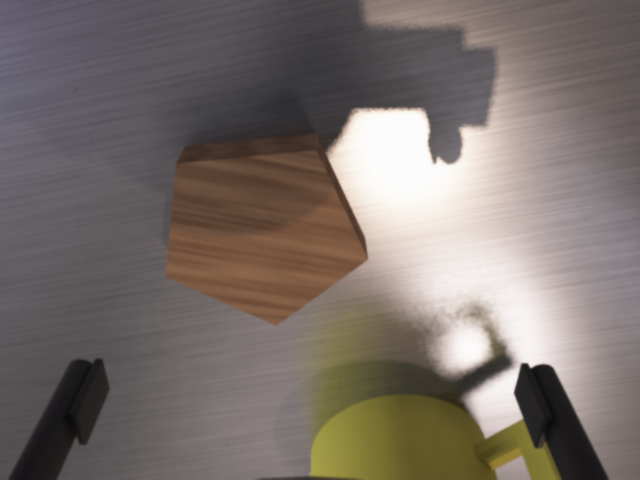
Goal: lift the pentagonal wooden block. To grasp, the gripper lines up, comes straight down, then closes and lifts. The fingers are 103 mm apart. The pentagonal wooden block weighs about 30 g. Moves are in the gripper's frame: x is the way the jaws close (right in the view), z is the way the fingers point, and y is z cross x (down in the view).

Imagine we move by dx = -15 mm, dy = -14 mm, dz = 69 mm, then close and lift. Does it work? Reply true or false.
true

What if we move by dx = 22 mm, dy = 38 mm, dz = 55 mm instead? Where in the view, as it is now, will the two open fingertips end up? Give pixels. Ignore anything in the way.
(231, 342) and (510, 345)
